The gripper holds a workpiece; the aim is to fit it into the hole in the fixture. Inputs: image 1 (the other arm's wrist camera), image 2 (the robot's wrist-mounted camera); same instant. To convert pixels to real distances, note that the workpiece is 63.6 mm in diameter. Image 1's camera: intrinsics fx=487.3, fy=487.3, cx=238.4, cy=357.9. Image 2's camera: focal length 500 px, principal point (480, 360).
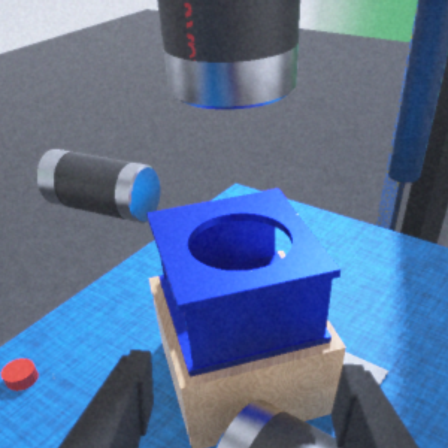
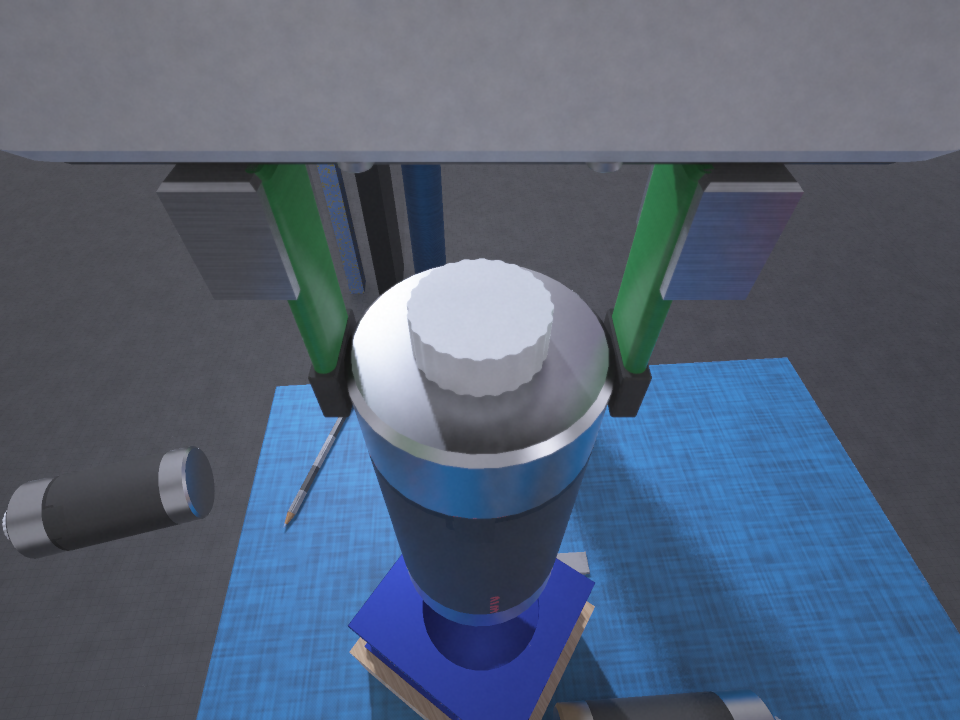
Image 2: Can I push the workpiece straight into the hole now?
Yes. It's lined up and straight, so push it straight in.
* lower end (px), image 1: (232, 87)
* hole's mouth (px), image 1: (239, 240)
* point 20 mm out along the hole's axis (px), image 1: (238, 211)
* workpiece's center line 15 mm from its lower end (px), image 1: (231, 53)
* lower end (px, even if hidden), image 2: (479, 546)
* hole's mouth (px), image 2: (480, 602)
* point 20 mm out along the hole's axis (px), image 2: (480, 592)
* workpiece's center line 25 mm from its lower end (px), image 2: (479, 523)
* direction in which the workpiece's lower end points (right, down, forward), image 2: [0.00, 0.65, 0.76]
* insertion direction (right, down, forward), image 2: [0.00, 0.65, 0.76]
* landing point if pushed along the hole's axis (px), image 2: (479, 602)
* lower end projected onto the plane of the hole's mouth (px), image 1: (239, 239)
